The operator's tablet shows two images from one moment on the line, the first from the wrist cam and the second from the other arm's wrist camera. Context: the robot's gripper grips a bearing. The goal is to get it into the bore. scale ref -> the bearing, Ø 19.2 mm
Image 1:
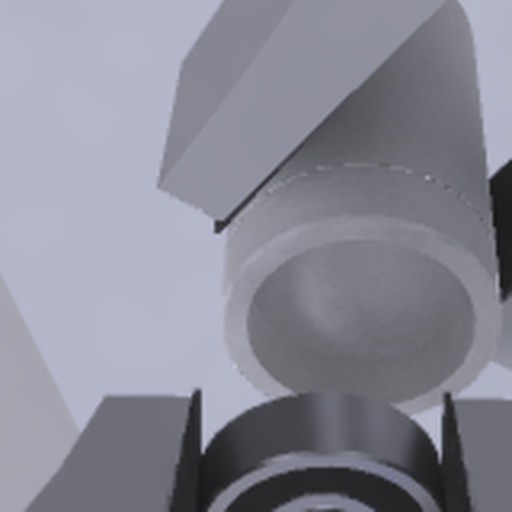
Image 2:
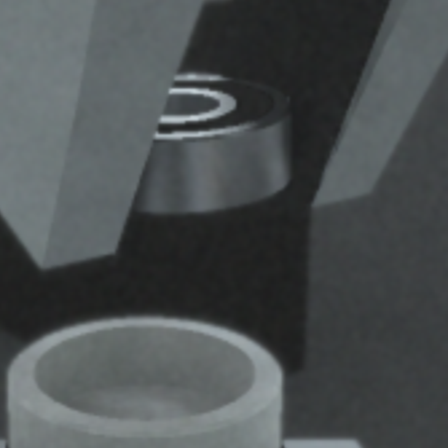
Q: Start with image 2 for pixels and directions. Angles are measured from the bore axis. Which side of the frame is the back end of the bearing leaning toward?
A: Left
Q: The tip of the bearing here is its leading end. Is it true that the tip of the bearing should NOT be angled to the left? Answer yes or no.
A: no
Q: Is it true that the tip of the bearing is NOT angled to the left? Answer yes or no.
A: yes
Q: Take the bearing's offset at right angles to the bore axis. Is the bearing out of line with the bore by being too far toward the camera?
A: No
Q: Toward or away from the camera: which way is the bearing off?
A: Away from the camera
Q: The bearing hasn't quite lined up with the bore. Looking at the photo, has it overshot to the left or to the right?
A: It has overshot to the right.
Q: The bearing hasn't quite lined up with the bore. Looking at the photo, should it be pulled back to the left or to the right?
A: It should be pulled back to the left.
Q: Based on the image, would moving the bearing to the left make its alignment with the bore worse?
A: No
